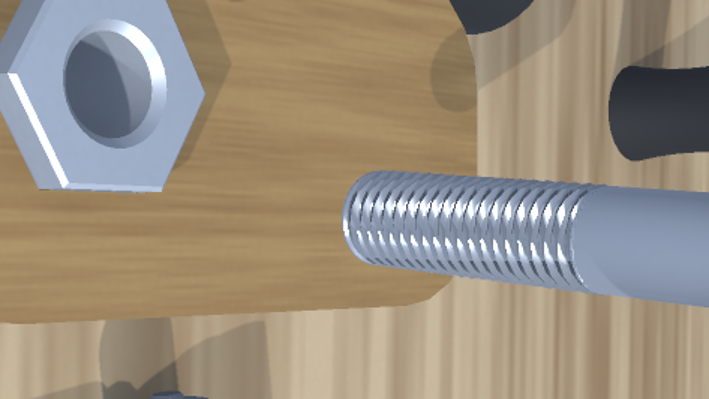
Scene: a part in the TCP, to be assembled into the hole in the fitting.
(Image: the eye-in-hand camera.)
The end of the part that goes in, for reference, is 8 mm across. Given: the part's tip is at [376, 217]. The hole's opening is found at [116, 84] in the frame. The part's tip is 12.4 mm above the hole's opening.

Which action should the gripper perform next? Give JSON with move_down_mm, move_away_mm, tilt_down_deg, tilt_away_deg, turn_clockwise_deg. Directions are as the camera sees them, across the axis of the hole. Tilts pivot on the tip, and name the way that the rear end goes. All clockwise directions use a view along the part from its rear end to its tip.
{"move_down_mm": -11.5, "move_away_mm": -15.4, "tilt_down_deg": -4, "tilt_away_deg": 7, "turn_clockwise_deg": 0}
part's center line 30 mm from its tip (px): [664, 245]
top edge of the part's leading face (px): [375, 170]
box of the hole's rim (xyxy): [72, 29, 158, 137]
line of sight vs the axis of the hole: 39°
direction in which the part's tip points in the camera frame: [-0.75, -0.10, 0.66]
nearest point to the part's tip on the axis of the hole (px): [227, 74]
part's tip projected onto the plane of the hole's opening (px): [269, 218]
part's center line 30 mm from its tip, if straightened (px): [693, 214]
